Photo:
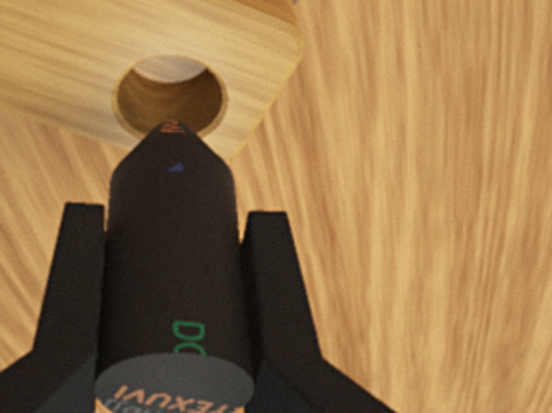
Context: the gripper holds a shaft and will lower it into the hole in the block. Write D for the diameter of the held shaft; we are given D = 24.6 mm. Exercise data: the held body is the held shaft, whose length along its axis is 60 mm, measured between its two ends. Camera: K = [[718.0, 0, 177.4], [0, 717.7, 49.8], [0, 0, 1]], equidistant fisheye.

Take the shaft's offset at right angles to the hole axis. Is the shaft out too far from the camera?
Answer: No
